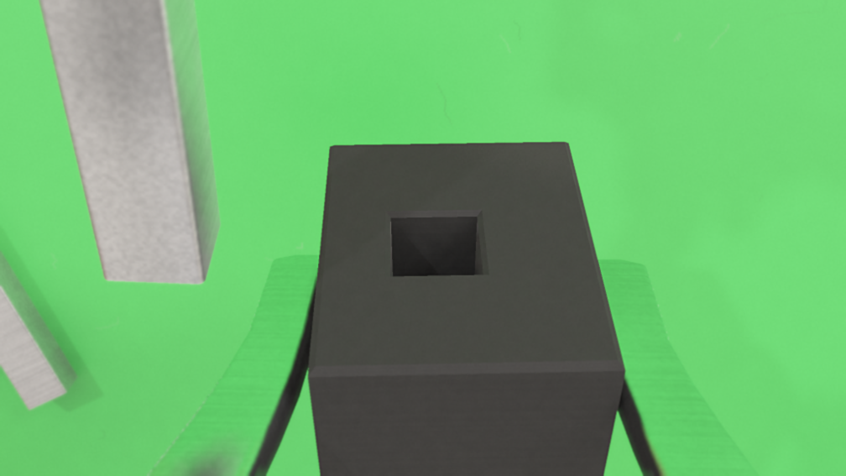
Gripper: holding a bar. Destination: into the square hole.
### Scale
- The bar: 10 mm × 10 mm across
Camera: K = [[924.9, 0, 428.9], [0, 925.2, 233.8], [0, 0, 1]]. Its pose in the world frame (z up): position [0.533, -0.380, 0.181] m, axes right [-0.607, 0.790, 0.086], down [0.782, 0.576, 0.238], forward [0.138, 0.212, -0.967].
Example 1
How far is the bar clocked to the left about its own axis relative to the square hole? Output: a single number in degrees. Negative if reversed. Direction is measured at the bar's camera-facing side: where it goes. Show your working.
Across its tip, its midline runs from [115, 247] to [213, 251]
Matched to the square hole, that would run from [114, 247] to [213, 250]
So it's rolled about 2° to the left
=> 2
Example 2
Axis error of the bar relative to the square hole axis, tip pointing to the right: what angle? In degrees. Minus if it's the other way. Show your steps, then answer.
Tip at [164, 249]
20 mm back along its center line: [134, 78]
If it were straight, that would be at [122, 78]
The difference has a component of 12.3 px to the right
At about 11.66 px/mm, that's 12.3 / 11.66 = 1.1 mm
Its tail end leans asin(1.1 / 20) = 3° that way, so its tip points to the left
=> -3
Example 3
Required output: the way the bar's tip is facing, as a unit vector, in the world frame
[0.72, 0.53, -0.45]
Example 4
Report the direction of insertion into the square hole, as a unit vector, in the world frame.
[0.69, 0.58, -0.44]
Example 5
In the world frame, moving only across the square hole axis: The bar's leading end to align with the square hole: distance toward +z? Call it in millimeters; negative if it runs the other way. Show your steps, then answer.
Move to the right ≈ 29.7 mm, along [-0.66, 0.74, -0.06]
Move further from the camera ≈ 8.4 mm, along [-0.29, -0.34, -0.89]
z: 29.7 × -0.06 + 8.4 × -0.89 = -9.3 mm
=> -9.3
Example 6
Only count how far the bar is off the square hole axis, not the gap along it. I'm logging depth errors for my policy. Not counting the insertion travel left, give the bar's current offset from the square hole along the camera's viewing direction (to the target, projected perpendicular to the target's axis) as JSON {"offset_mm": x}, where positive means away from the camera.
{"offset_mm": -8.4}
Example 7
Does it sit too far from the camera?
No.
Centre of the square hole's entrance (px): [435, 241]
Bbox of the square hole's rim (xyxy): [390, 212, 483, 273]
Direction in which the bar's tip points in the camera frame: [-0.05, 0.76, 0.64]
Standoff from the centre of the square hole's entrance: 10.4 mm
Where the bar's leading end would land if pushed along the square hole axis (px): [181, 320]
